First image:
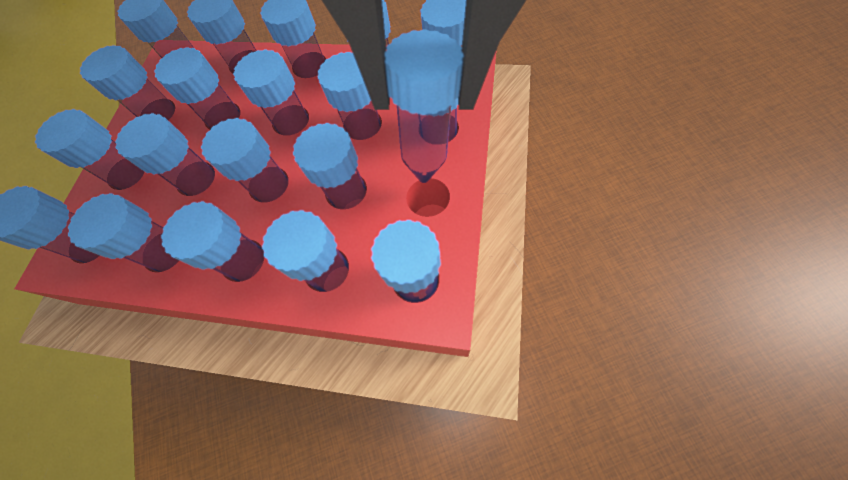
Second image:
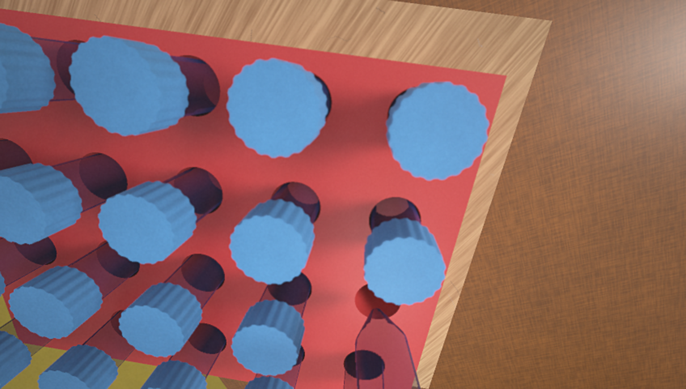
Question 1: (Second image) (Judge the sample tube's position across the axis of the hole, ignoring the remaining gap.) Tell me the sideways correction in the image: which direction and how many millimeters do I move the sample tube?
Right, 1 mm
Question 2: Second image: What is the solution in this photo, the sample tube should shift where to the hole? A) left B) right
B
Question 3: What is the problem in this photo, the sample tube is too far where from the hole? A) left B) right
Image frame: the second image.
A
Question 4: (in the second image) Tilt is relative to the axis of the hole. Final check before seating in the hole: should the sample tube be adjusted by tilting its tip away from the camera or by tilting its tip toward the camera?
It should be adjusted by tilting its tip 4° toward the camera.
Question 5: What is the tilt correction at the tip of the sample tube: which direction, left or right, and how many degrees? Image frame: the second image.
Right, 5°
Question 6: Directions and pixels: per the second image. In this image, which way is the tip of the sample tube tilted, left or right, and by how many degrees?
Left, 5 degrees
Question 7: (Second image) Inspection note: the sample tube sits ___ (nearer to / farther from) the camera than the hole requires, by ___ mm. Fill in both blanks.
Nearer to, 3 mm
